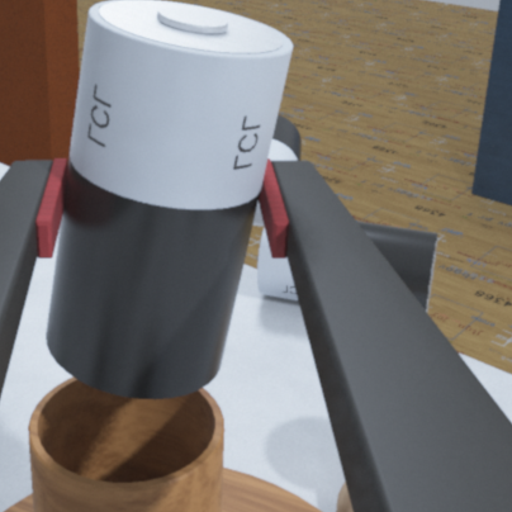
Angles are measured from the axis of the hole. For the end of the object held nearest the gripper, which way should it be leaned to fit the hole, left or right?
left
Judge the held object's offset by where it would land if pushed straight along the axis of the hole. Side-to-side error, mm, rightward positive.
1.7 mm
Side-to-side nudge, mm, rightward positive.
-1.7 mm
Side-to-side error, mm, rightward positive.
1.7 mm
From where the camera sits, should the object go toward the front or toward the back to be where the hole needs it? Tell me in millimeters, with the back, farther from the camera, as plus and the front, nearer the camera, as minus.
-1.5 mm
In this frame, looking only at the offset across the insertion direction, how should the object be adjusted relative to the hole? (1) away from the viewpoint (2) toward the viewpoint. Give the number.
2
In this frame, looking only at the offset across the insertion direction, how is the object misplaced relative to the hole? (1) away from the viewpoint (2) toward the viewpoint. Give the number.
1
